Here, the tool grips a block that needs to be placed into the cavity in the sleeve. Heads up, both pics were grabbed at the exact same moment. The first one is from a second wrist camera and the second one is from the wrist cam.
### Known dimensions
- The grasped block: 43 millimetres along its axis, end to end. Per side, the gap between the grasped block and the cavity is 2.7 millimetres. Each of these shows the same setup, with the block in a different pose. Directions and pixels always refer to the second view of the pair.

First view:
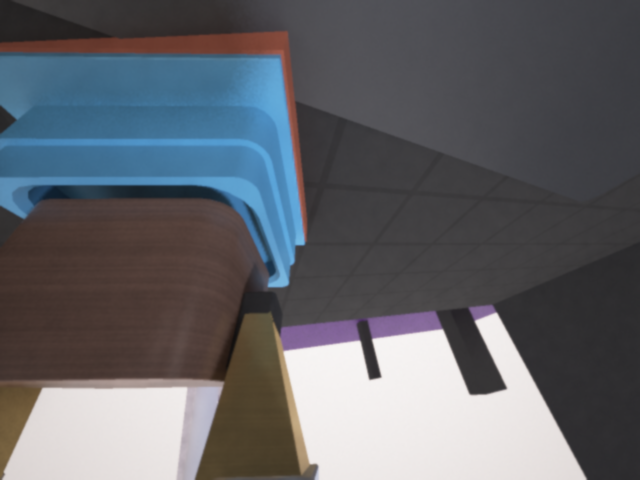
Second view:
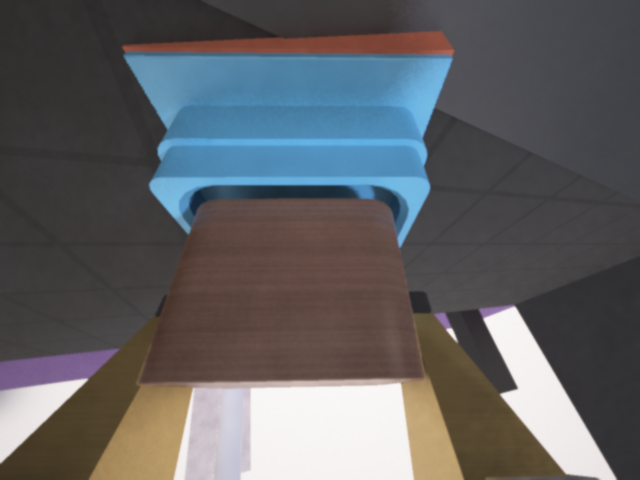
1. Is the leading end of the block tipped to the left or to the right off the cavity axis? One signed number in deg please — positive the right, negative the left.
0
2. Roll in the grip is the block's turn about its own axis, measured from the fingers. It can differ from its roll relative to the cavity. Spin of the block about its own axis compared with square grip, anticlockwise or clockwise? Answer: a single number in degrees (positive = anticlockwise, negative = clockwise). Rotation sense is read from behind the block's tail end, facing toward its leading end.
0
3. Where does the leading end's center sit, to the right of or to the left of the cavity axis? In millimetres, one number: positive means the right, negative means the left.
0.0
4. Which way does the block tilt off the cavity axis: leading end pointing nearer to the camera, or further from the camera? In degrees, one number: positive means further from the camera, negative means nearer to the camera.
0
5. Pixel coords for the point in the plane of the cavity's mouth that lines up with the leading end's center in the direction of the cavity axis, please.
(301, 251)

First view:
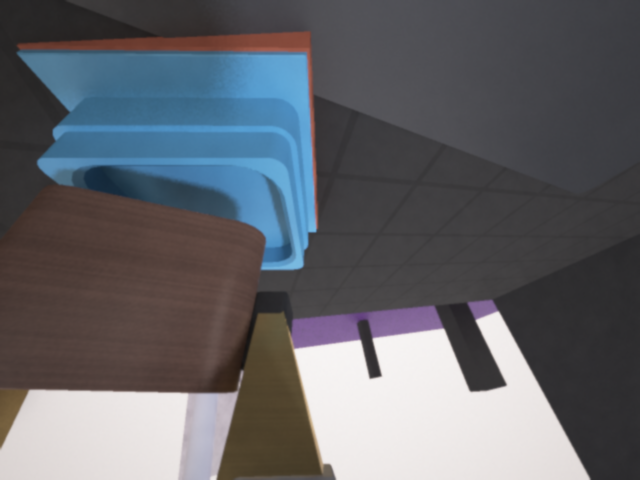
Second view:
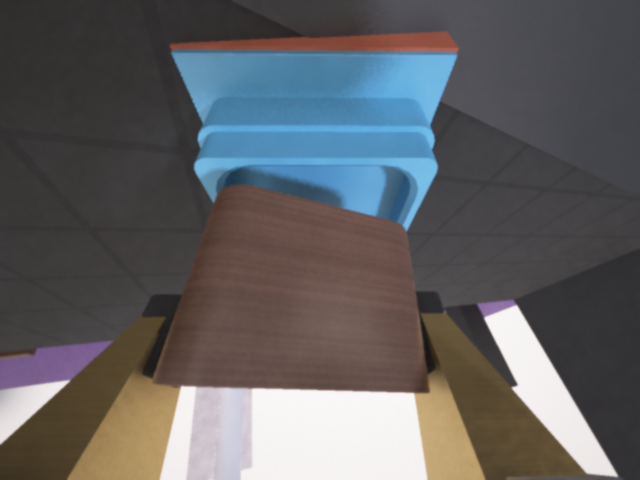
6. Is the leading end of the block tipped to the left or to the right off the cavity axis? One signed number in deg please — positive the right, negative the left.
+3
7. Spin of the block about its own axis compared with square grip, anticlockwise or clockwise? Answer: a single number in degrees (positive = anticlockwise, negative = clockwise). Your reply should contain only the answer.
-18
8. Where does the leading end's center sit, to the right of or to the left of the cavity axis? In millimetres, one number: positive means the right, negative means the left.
-6.1
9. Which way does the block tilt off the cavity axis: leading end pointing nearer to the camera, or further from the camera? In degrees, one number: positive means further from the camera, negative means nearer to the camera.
-3
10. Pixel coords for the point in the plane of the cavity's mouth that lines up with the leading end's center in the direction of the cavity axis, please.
(304, 225)
